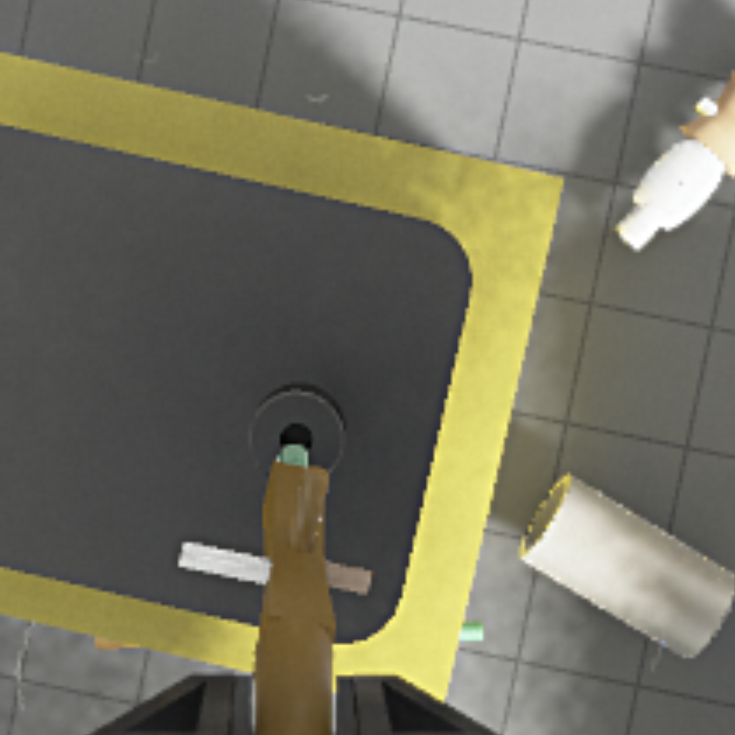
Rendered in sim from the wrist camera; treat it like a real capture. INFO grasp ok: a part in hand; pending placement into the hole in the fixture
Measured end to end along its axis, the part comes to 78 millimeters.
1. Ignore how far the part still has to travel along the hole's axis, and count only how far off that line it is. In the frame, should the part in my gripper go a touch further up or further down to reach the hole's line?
up
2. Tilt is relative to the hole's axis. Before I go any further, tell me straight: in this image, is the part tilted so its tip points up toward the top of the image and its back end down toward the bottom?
Yes
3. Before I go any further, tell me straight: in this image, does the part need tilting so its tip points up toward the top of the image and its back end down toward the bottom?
No
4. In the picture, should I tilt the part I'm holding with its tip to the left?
No
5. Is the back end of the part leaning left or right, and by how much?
Right, 2°
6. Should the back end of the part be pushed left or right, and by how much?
Left, 2°
